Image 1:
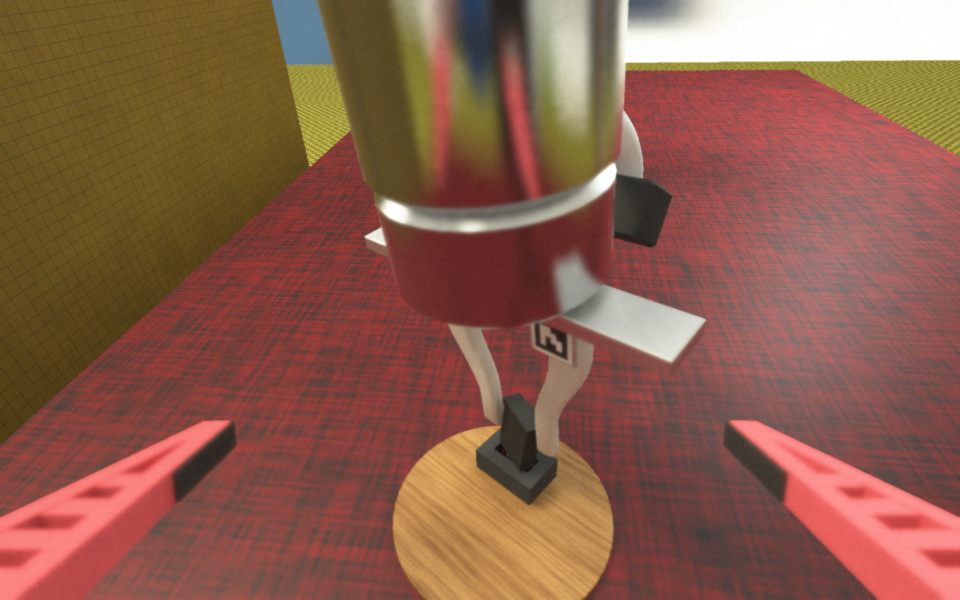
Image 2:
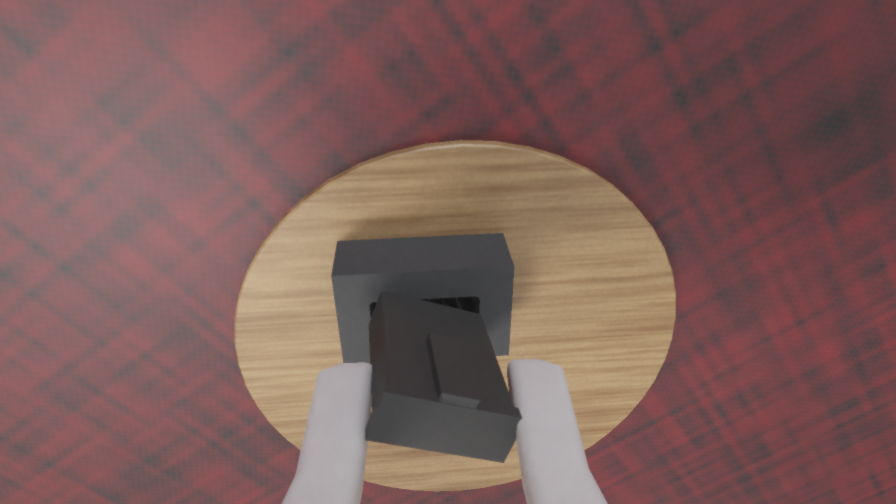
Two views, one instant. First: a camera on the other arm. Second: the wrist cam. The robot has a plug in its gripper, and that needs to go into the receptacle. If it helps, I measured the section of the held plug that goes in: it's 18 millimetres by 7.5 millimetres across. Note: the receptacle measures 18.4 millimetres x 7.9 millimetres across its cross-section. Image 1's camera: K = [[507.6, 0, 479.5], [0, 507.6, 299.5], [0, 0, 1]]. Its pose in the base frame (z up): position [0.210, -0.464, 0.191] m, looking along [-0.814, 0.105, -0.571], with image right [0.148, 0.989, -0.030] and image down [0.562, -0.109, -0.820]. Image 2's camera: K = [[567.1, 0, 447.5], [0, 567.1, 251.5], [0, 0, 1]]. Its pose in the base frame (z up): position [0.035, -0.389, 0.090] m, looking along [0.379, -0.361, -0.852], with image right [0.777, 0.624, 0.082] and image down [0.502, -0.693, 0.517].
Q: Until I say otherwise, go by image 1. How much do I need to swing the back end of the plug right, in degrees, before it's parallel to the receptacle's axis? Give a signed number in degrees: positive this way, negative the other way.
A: -6
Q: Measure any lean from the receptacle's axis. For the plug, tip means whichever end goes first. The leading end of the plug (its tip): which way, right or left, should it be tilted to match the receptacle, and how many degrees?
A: Right, 6°
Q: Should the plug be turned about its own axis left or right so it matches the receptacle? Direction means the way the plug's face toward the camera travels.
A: Right
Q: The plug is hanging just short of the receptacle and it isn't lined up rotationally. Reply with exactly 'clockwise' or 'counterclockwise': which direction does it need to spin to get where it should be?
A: counterclockwise
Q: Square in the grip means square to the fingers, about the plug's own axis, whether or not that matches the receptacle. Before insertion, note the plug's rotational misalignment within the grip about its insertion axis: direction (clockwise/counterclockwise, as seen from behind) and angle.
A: Clockwise, 21°
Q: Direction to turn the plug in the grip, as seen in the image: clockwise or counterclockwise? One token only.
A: counterclockwise
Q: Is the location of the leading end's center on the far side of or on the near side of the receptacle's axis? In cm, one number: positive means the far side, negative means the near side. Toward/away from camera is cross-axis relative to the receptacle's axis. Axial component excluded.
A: 0.01
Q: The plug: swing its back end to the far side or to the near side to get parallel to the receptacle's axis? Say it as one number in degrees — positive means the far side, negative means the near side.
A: -1
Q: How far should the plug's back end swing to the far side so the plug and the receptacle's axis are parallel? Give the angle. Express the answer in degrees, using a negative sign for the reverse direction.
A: -1
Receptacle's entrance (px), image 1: (516, 454)
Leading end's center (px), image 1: (516, 453)
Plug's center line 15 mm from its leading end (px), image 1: (520, 429)
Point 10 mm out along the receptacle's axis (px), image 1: (516, 439)
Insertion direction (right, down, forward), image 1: [0.03, 0.82, 0.57]
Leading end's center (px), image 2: (425, 320)
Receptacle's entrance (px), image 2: (425, 318)
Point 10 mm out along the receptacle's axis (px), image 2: (428, 358)
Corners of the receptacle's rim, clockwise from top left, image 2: (368, 302), (479, 296), (479, 333), (372, 339)
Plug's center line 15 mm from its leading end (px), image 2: (437, 377)
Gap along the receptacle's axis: 0.07 cm
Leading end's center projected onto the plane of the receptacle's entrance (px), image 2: (425, 317)
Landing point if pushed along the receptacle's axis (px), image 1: (516, 454)
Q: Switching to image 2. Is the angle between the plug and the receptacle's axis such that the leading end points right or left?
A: Left
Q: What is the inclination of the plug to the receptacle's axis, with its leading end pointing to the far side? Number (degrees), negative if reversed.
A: 4
